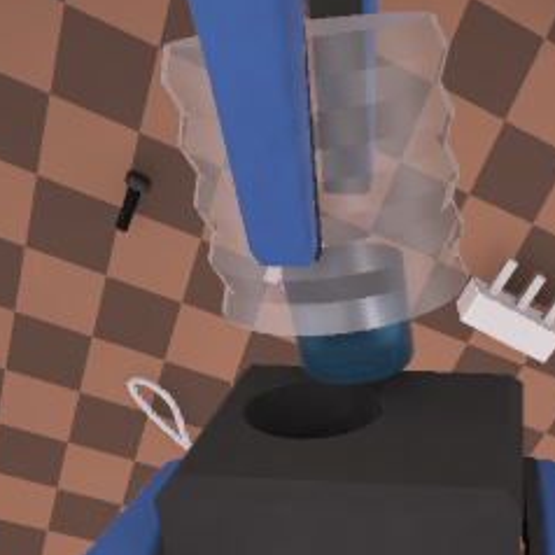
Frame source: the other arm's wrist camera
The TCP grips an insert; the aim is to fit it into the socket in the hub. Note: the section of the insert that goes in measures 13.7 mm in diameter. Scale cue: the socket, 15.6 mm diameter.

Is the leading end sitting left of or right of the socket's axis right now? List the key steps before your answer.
Leading end at (359, 361), socket at (313, 406)
Gap along the axis ≈ 2.4 mm
Pushed straight in, it lands at (360, 379)
Its miss has a component of 48.5 px right
Scale that way ≈ 8.52 px/mm
Offset = 48.5 / 8.52 = 5.7 mm
Final answer: Right
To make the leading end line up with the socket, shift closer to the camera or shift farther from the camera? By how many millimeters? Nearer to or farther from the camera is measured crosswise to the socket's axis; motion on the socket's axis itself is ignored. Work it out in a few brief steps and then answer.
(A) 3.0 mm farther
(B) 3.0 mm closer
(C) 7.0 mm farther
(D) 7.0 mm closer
Leading end at (359, 361), socket at (313, 406)
Gap along the axis ≈ 2.4 mm
Pushed straight in, it lands at (360, 379)
Its miss has a component of 24.6 px farther from the camera
Scale that way ≈ 3.53 px/mm
Offset = 24.6 / 3.53 = 7.0 mm
Final answer: D
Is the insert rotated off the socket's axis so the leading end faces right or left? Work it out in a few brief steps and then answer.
Leading end at (359, 361)
30 mm back along its center line: (309, 79)
If it were straight, that would be at (342, 77)
The difference has a component of 32.6 px left
At about 10.12 px/mm, that's 32.6 / 10.12 = 3.2 mm
Its tail end leans asin(3.2 / 30) = 6° that way, so its leading end points right
Final answer: Right
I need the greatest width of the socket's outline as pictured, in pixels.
138 px
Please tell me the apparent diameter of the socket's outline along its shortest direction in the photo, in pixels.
58 px
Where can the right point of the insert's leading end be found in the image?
(412, 353)
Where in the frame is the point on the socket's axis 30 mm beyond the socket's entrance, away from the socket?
(285, 114)
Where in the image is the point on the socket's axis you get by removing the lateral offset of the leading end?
(311, 387)
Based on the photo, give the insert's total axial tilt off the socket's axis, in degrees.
6°
